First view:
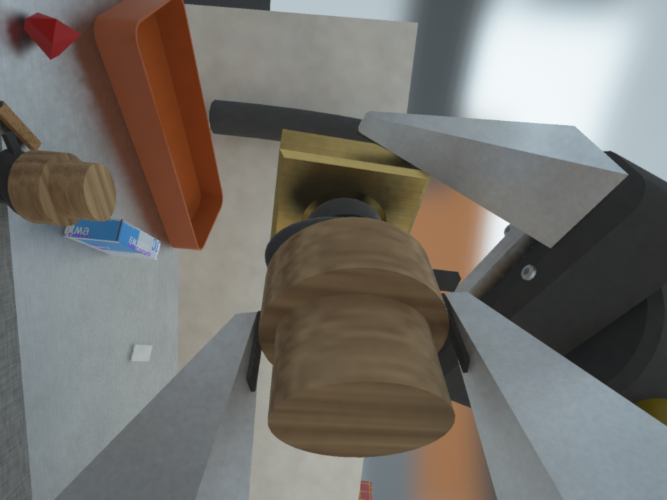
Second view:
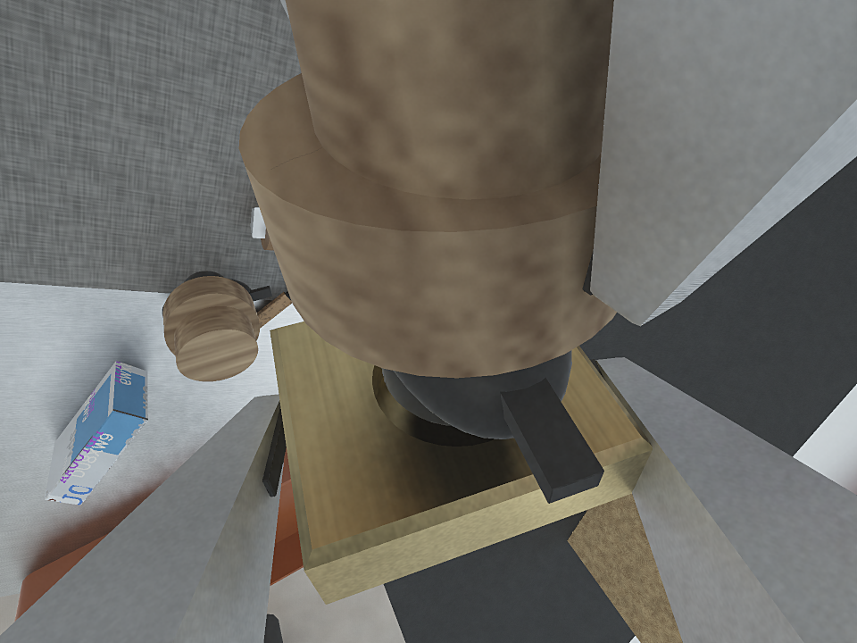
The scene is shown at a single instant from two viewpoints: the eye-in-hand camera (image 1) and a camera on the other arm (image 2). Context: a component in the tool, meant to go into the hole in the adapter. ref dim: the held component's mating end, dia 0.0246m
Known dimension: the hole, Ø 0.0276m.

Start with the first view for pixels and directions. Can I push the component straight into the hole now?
Yes. It's lined up and straight, so push it straight in.
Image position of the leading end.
(343, 229)
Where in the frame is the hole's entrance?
(343, 228)
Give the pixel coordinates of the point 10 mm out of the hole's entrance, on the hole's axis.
(345, 248)
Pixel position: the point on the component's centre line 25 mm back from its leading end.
(348, 286)
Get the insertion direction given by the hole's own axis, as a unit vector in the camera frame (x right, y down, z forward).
[-0.04, -0.62, 0.78]
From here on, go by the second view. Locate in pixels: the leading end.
(457, 364)
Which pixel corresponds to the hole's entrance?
(455, 372)
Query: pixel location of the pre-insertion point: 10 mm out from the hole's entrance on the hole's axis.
(455, 330)
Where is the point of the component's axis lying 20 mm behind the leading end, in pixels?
(455, 270)
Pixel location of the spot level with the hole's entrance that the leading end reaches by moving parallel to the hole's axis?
(457, 369)
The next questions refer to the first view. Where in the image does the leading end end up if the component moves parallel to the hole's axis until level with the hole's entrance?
(342, 227)
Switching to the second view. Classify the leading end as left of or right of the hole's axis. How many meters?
0.0003 m right
